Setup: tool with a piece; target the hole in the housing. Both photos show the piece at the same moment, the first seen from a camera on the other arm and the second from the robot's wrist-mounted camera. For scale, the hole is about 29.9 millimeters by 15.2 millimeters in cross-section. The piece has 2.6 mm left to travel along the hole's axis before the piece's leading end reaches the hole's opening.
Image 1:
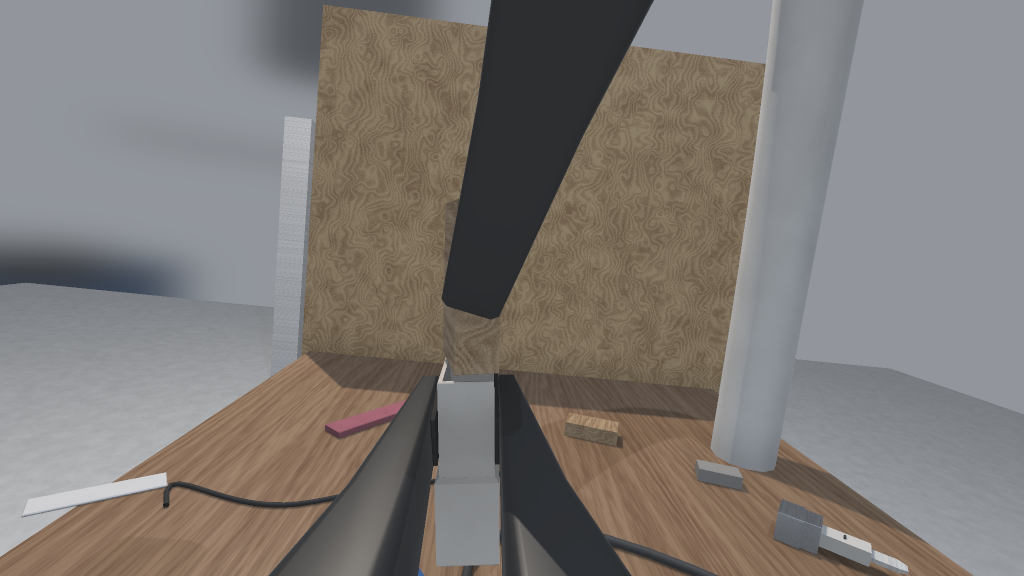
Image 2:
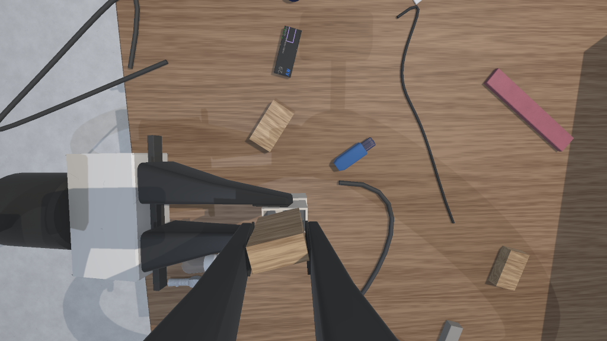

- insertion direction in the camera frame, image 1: [0.00, 0.99, 0.13]
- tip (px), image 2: (281, 222)
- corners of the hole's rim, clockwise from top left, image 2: (263, 210), (305, 209), (305, 231), (263, 231)
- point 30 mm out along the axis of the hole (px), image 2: (283, 233)
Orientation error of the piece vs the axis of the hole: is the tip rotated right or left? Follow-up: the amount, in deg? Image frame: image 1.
left, 2°
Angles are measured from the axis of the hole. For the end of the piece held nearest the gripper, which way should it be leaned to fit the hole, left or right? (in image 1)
left
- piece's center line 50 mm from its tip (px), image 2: (278, 250)
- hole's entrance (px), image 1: (468, 366)
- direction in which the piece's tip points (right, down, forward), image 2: [-0.05, -0.08, 1.00]
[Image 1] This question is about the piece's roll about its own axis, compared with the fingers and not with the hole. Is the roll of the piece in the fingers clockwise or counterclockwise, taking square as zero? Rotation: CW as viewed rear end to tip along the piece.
counterclockwise
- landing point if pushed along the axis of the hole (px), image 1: (468, 368)
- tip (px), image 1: (468, 361)
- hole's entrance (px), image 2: (284, 220)
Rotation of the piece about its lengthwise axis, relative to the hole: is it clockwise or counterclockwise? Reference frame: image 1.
counterclockwise
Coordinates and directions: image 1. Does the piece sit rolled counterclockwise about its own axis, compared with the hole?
yes
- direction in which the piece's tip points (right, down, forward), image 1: [-0.03, 0.99, 0.12]
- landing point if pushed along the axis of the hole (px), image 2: (281, 221)
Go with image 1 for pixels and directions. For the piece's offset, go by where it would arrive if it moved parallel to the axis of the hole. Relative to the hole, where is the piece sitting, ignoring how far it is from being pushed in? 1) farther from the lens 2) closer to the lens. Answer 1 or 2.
2
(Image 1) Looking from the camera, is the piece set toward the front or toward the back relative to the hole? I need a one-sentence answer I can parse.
It is set toward the front.
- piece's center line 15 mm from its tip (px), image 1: (469, 318)
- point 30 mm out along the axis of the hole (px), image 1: (467, 282)
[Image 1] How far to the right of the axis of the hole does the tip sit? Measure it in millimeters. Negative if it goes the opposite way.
0.2
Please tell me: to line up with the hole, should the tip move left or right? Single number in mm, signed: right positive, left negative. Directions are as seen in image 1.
-0.2
